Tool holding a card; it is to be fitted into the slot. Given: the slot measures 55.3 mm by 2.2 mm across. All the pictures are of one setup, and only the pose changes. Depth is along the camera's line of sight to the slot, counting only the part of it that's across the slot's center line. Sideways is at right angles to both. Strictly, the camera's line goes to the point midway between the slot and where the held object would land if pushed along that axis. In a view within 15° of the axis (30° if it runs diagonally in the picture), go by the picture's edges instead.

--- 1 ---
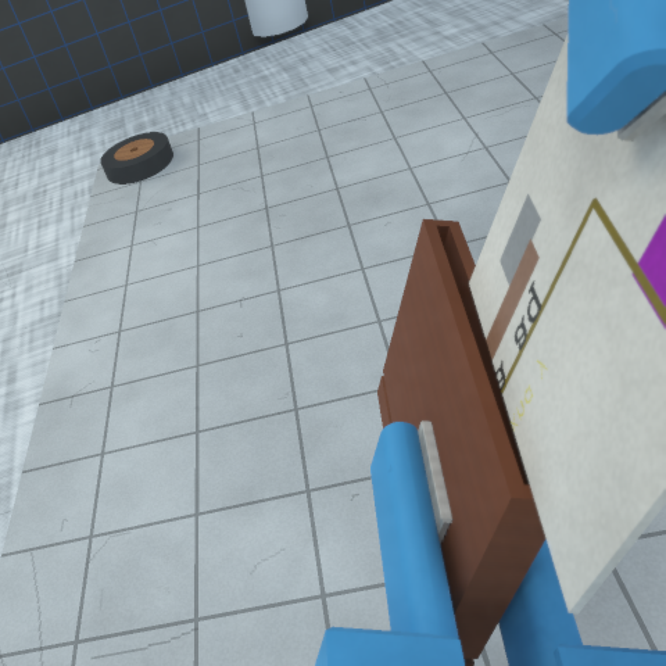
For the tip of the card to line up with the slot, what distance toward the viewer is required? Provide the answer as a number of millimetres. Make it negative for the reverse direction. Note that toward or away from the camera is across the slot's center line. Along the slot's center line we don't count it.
-15
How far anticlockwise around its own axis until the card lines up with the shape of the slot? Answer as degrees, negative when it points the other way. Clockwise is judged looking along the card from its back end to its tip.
2
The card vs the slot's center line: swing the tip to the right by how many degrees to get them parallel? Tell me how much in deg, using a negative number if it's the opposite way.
3
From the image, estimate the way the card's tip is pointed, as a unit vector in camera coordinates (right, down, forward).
[-0.11, 0.76, 0.64]
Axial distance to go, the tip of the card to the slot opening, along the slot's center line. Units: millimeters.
0 mm

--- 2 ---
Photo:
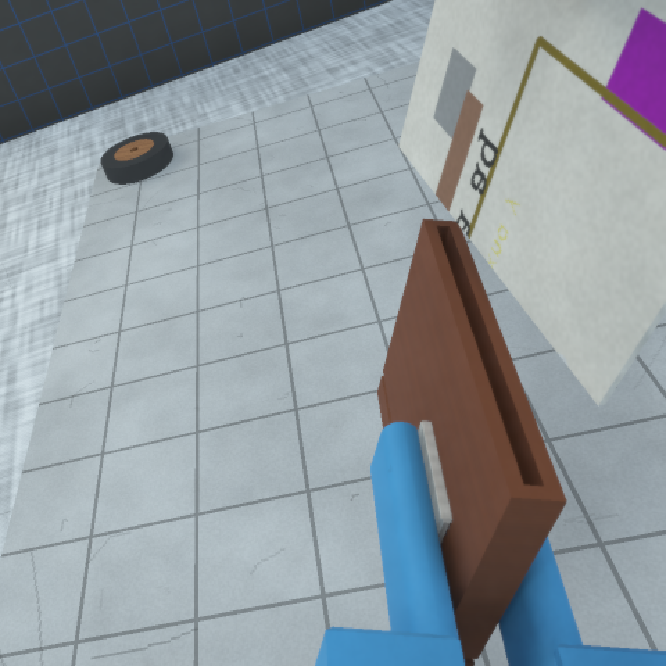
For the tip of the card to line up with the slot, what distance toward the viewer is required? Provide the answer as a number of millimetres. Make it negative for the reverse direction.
2
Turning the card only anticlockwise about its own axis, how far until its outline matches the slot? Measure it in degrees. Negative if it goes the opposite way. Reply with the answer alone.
-17
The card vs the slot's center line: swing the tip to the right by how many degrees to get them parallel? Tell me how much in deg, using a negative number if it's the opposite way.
2
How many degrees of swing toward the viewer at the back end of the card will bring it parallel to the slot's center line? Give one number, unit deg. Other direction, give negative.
-5
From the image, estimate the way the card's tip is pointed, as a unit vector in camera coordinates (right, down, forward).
[-0.05, 0.71, 0.71]
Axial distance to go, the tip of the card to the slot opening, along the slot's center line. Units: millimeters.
11 mm

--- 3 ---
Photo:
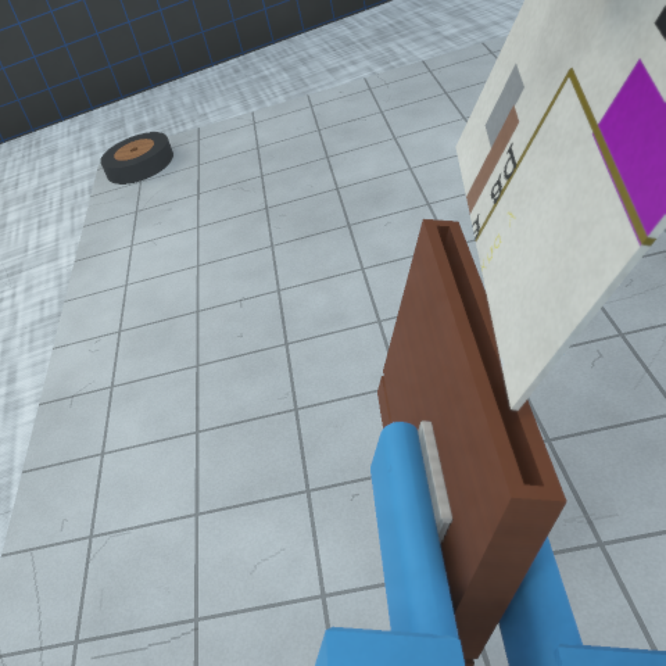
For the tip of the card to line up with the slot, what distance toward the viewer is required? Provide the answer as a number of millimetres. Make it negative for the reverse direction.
8
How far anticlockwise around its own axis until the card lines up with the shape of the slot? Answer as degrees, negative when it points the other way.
1
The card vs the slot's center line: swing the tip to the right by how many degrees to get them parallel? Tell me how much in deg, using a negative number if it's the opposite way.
9
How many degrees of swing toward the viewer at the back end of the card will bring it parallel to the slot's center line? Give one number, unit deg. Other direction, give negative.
-6
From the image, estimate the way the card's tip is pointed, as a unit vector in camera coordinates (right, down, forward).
[-0.15, 0.64, 0.75]
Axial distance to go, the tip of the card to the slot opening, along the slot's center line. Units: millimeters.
6 mm

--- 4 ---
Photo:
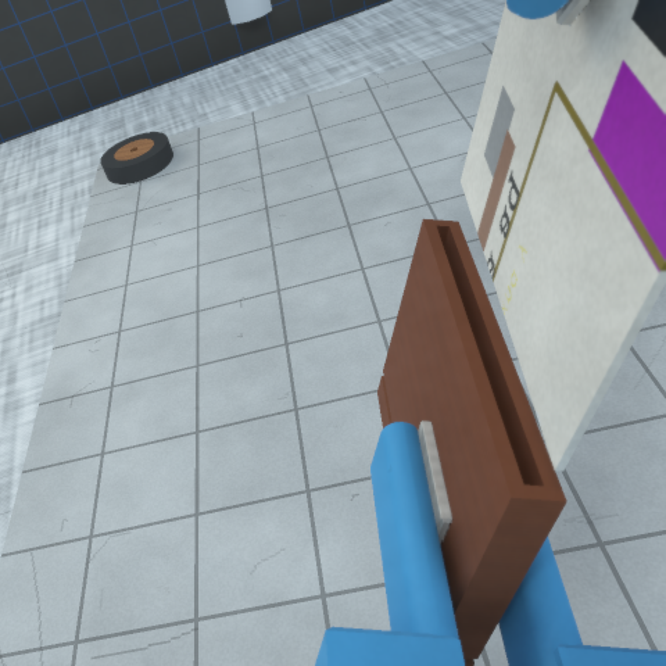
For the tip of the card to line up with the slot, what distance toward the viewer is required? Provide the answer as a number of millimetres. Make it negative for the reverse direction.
-3
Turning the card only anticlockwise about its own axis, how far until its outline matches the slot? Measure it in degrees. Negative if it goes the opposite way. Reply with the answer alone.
0
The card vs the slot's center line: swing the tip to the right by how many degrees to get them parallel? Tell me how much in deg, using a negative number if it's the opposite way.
-1
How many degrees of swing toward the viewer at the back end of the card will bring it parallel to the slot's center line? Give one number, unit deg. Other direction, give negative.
-6
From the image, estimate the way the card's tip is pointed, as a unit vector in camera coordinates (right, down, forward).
[0.01, 0.71, 0.70]
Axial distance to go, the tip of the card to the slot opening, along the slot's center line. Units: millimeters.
8 mm

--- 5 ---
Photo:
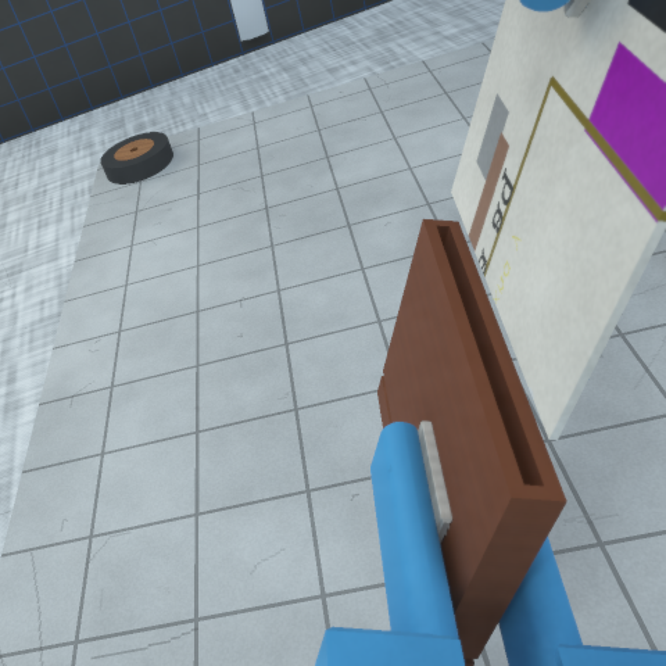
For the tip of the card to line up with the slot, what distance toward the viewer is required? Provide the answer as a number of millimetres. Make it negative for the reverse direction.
0
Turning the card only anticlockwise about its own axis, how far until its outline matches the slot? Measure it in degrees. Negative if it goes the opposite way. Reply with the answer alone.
0
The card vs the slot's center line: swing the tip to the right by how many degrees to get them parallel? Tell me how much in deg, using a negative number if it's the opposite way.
0
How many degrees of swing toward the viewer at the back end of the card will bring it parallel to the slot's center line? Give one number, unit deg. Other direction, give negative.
0
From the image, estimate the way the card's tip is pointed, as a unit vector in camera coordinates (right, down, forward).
[-0.06, 0.77, 0.64]
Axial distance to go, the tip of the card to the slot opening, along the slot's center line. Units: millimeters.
7 mm

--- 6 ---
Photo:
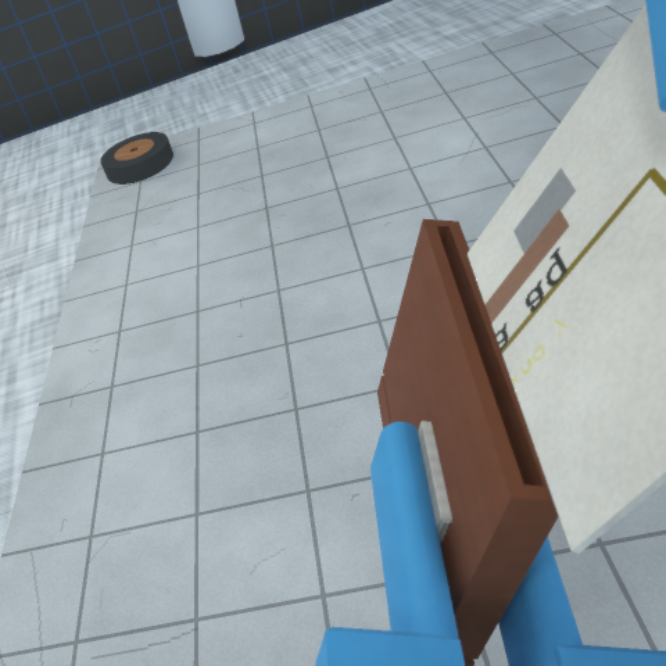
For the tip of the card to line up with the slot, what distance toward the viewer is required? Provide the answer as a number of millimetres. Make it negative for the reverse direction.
-11
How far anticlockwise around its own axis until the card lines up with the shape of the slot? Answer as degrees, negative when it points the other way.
2
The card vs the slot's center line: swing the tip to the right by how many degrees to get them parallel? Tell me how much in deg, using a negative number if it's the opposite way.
16
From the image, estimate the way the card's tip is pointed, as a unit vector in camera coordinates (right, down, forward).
[-0.36, 0.72, 0.60]
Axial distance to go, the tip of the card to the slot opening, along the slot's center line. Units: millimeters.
3 mm

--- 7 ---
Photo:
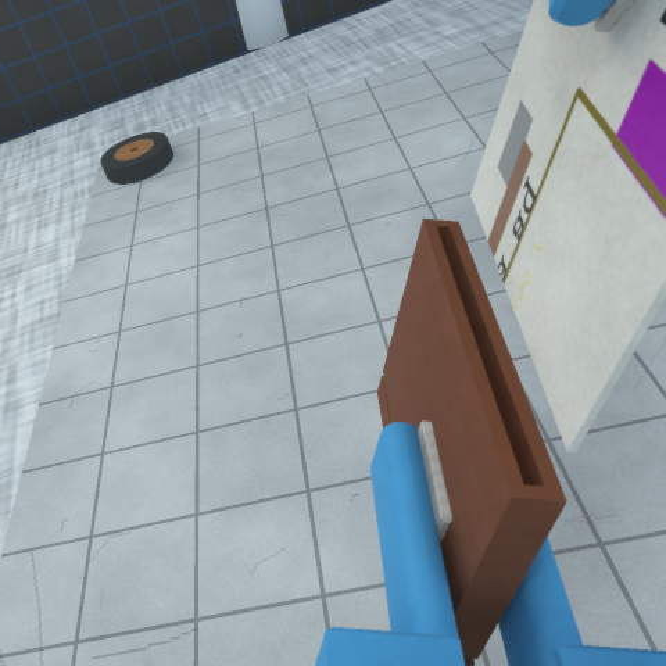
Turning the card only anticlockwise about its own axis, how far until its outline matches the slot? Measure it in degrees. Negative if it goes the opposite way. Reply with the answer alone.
1
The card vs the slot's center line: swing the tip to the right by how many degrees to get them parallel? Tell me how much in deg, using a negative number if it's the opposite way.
1
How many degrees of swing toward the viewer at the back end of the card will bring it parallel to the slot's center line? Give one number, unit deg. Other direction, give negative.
-1
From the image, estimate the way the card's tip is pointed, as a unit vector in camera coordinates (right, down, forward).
[-0.06, 0.75, 0.66]
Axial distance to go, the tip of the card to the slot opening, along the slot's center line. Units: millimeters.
6 mm

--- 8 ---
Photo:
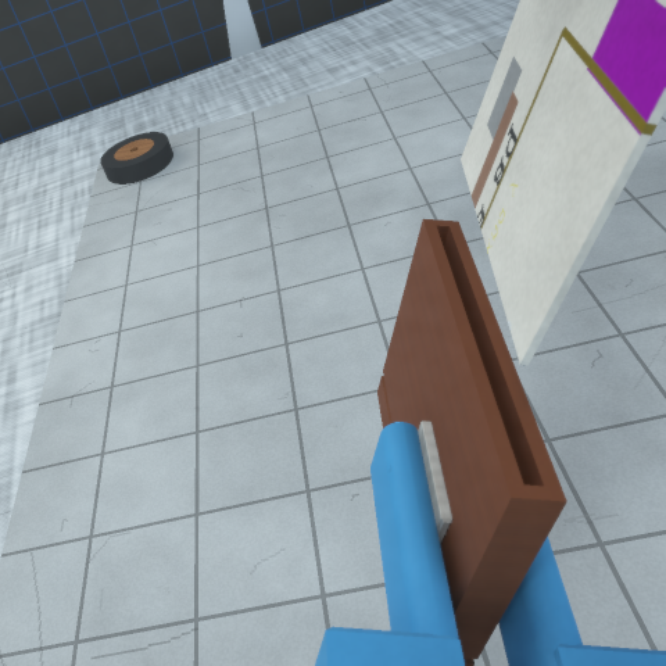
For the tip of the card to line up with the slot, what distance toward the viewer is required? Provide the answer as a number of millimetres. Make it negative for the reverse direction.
6
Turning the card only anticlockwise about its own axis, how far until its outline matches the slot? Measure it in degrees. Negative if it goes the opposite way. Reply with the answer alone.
5
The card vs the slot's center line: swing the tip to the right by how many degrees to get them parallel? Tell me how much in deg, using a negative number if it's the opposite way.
4
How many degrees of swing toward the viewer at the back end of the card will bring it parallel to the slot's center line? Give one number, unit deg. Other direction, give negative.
3
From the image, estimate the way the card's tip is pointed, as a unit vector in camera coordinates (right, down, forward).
[-0.14, 0.77, 0.62]
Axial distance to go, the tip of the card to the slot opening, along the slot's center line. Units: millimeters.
10 mm
